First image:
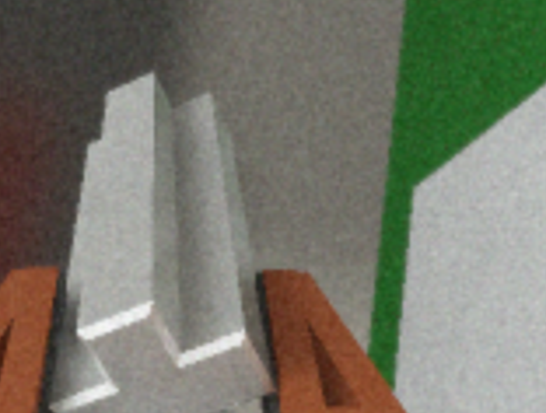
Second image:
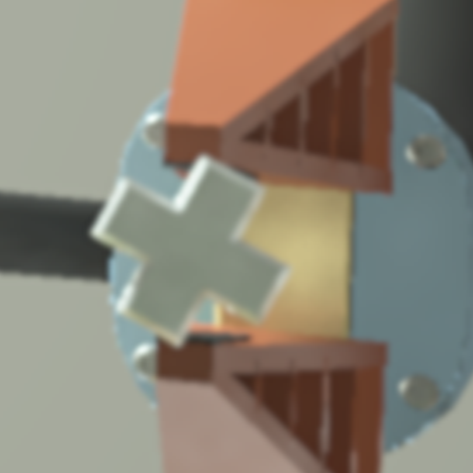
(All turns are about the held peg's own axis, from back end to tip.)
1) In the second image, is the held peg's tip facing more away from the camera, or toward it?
toward
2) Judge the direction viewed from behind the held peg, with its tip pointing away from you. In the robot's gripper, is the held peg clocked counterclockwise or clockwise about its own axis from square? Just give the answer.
counterclockwise
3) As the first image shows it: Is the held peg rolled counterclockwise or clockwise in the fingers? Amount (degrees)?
25.3° counterclockwise
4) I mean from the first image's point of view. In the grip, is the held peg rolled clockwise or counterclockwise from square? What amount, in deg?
25.3° counterclockwise
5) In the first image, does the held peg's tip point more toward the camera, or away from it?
away
